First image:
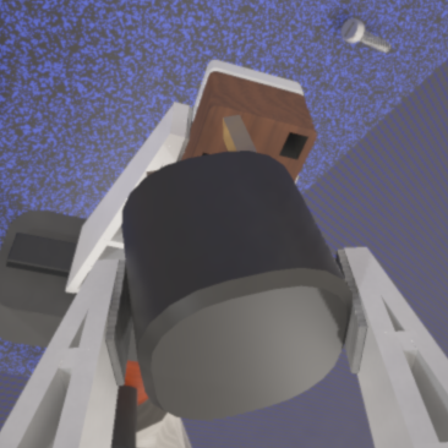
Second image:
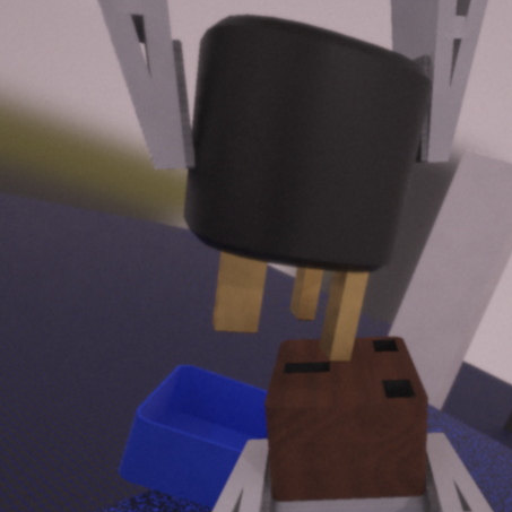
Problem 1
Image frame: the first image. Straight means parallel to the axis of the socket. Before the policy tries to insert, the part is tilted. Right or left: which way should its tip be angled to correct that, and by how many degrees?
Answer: Right, 12 degrees

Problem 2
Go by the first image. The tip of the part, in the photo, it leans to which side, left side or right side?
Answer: left

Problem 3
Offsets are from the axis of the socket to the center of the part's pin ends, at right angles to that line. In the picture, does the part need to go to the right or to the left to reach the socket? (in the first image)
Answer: It needs to go to the right.

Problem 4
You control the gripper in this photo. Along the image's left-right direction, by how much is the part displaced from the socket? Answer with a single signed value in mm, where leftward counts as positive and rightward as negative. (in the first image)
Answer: +13 mm

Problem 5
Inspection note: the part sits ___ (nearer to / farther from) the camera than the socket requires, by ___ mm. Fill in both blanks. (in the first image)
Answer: Nearer to, 7 mm

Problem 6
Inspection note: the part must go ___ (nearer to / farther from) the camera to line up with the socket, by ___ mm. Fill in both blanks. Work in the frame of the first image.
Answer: Farther from, 7 mm

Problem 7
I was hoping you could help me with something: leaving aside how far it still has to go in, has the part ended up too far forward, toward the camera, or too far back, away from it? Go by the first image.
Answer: forward

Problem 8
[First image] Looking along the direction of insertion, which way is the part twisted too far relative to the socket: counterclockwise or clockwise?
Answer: counterclockwise

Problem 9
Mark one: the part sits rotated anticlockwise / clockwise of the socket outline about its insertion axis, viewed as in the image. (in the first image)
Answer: anticlockwise

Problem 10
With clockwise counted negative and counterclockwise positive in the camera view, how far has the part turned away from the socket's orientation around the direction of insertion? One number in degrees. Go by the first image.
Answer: +20°

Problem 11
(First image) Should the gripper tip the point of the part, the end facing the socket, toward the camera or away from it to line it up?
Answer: Away from it

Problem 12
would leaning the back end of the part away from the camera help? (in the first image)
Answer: no

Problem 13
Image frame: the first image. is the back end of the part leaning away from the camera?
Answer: yes
